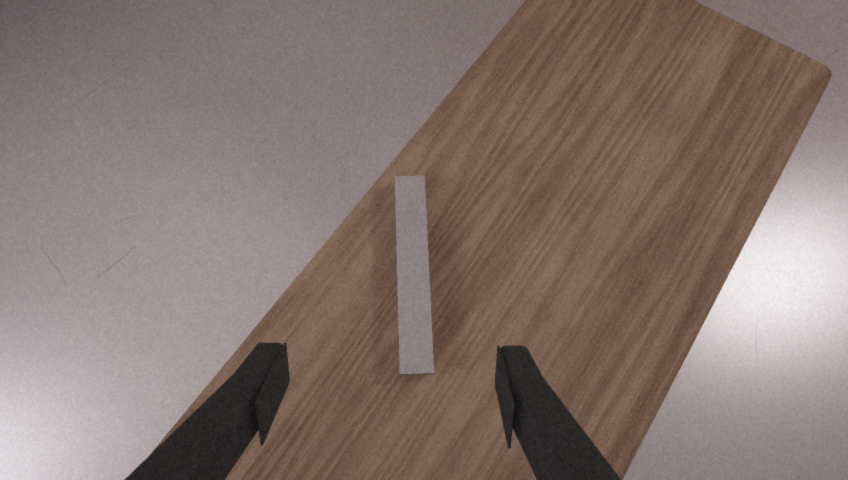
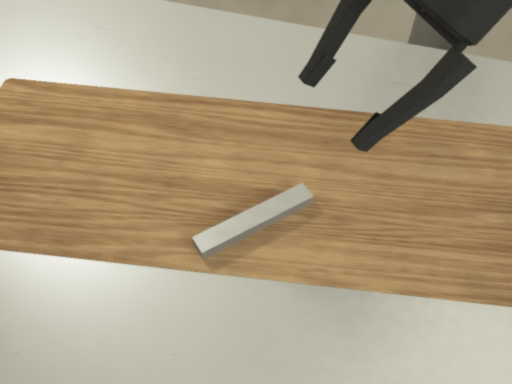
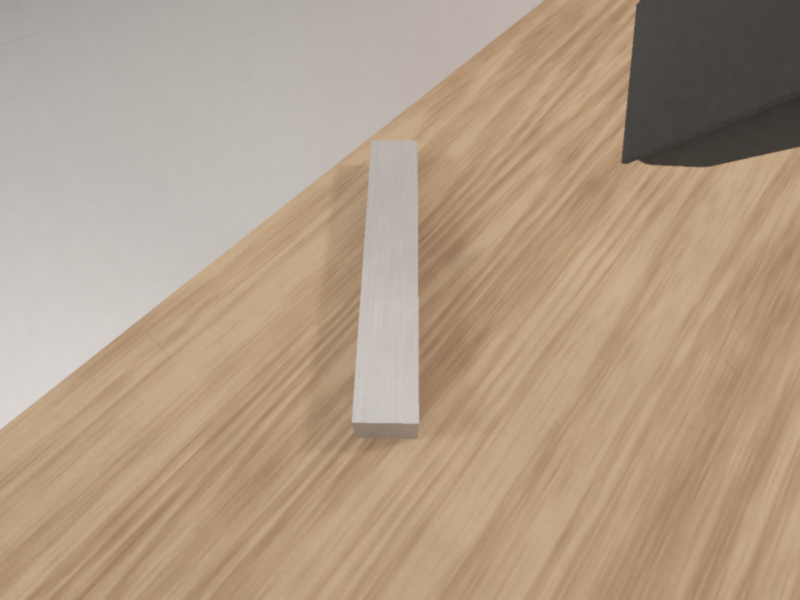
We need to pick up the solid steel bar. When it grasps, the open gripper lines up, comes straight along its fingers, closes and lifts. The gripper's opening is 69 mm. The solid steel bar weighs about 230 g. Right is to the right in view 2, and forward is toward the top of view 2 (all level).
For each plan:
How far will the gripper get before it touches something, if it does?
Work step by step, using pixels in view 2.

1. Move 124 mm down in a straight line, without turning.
Path of the gripper's tip: (331, 112) to (315, 200)
Height above the table: 124 mm to 0 mm
After 120 mm, a finger hits the table at (341, 227).
Answer: About 120 mm
